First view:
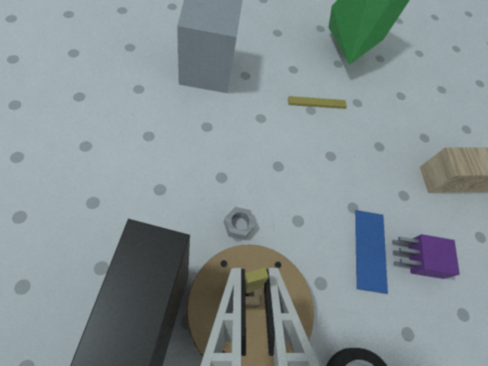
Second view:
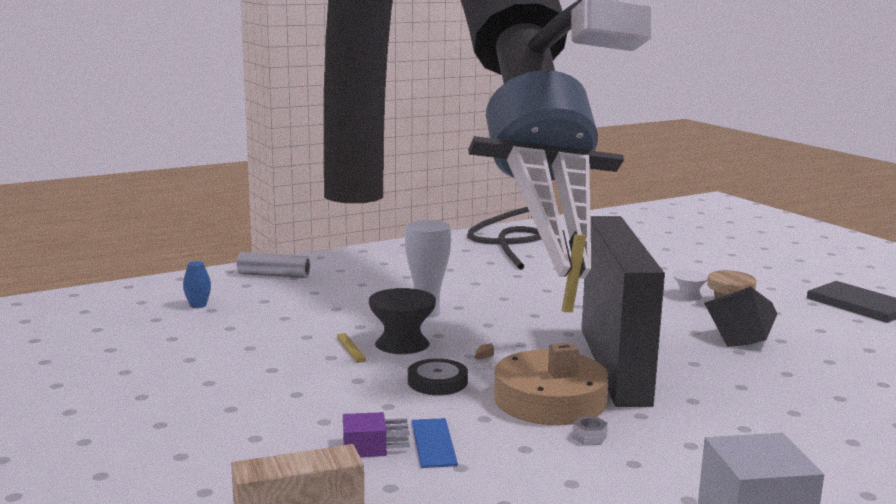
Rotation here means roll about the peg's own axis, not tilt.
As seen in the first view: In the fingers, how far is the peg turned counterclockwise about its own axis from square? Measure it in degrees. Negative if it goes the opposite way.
16

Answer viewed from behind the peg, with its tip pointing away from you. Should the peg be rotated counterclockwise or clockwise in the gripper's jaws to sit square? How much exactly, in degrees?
16° clockwise
